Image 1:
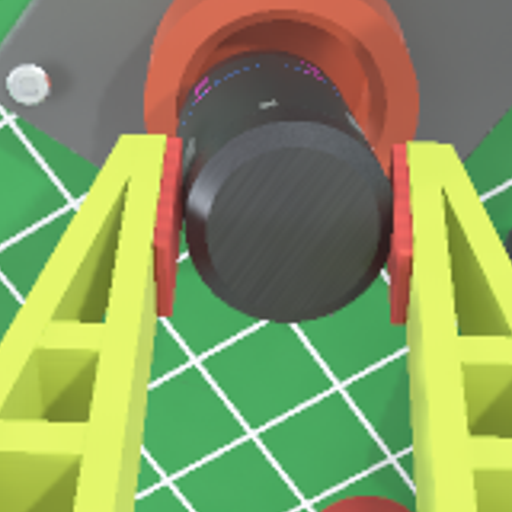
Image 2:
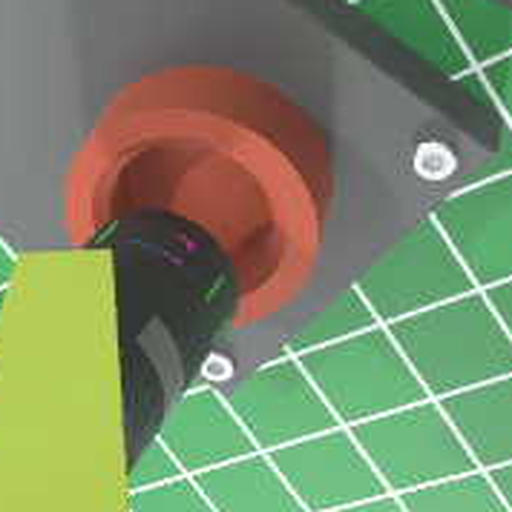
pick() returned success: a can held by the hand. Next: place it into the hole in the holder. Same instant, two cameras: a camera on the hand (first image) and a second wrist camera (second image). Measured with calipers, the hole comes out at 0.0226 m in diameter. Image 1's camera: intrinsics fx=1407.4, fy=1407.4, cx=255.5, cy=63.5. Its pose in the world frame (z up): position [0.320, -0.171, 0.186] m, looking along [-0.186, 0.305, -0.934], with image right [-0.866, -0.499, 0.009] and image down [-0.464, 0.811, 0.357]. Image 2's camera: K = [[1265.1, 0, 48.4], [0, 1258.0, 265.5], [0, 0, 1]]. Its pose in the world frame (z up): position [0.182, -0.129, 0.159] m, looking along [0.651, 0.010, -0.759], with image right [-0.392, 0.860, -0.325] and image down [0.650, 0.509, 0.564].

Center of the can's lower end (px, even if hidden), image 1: (262,129)
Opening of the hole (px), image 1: (281,109)
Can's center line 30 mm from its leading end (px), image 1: (287,210)
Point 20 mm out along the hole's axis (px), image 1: (286,177)
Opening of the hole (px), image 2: (186,224)
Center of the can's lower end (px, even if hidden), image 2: (168,272)
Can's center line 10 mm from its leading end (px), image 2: (136,311)
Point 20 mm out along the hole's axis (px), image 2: (146,312)
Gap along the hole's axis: 8 mm
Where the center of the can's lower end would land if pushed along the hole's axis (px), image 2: (182,239)
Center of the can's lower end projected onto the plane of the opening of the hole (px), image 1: (261,104)
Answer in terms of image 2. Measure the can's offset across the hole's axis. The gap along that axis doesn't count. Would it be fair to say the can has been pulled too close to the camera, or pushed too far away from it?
pushed
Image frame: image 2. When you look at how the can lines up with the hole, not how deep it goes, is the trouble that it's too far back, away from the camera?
Yes
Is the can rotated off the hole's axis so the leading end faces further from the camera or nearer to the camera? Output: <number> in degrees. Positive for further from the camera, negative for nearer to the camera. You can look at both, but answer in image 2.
0.9
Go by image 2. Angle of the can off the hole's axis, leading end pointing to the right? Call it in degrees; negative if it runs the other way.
8.7
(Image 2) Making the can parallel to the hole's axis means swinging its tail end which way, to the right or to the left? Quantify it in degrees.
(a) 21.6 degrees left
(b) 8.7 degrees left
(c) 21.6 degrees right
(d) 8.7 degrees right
d
